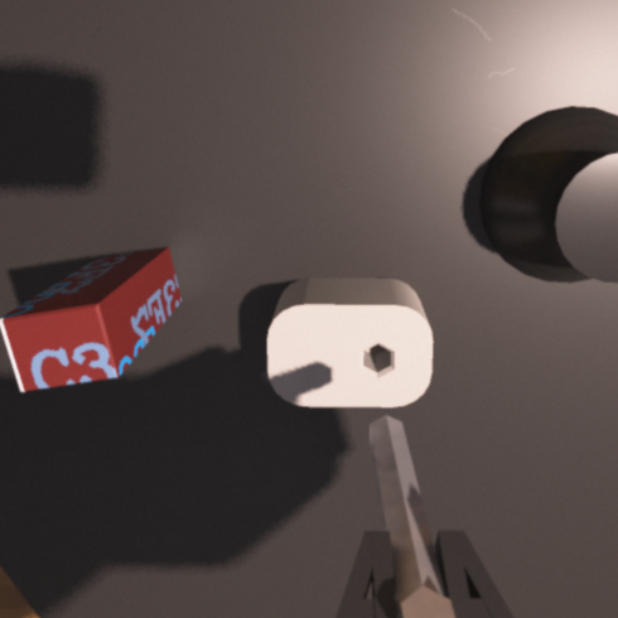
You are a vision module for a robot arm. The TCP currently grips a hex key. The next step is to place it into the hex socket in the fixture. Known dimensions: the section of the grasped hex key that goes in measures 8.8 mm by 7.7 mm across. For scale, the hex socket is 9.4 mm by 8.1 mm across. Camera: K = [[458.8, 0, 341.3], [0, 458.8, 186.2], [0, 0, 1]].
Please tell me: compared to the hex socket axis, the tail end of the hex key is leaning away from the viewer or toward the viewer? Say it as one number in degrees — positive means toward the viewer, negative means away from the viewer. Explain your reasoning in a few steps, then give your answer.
Tip at (385, 428)
30 mm back along its center line: (412, 562)
If it were straight, that would be at (400, 549)
The difference has a component of 15.1 px away from the viewer
At about 4.89 px/mm, that's 15.1 / 4.89 = 3.1 mm
Its tail end leans asin(3.1 / 30) = 6° that way, so its tip points toward the viewer
Answer: -6
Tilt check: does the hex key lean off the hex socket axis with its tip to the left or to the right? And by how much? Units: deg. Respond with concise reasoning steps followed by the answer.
Tip at (385, 428)
30 mm back along its center line: (412, 562)
If it were straight, that would be at (400, 549)
The difference has a component of 10.2 px to the right
At about 5.78 px/mm, that's 10.2 / 5.78 = 1.8 mm
Its tail end leans asin(1.8 / 30) = 3° that way, so its tip points to the left
Answer: left, 3°
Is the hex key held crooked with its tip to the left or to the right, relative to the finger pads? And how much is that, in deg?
left, 3°
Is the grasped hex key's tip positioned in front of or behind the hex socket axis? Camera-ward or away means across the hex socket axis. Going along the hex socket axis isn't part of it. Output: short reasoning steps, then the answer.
Tip at (385, 428), hex socket at (377, 360)
Gap along the axis ≈ 27.1 mm
Pushed straight in, it lands at (377, 365)
Its miss has a component of 4.9 px away from the viewer
Scale that way ≈ 3.12 px/mm
Offset = 4.9 / 3.12 = 1.6 mm
Answer: behind
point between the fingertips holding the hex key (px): (412, 538)
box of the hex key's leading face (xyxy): [371, 416, 399, 441]
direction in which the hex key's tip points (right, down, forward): [-0.06, -0.26, 0.96]
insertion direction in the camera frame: [0.01, -0.17, 0.99]
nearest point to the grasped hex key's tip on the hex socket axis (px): (385, 422)
